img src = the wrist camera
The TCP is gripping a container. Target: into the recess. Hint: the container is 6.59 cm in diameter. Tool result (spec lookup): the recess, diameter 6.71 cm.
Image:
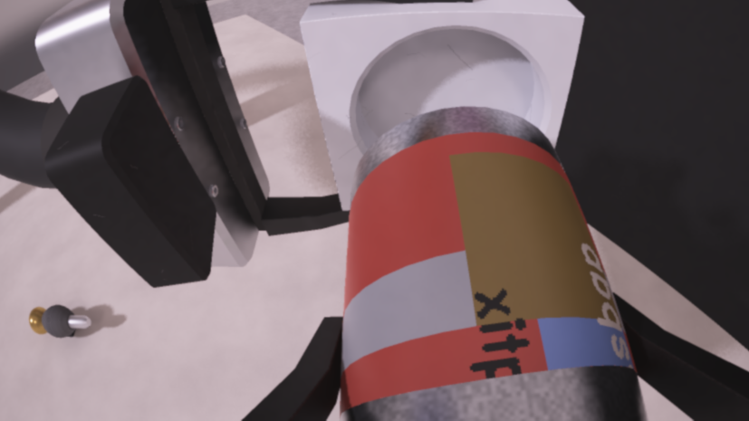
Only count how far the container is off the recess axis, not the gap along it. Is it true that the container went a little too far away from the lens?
Yes
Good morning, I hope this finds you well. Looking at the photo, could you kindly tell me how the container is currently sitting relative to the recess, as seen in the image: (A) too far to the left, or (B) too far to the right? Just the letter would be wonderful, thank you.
A
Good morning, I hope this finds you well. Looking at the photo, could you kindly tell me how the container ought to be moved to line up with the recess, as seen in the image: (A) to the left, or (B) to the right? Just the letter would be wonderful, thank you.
B
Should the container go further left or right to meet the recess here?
right
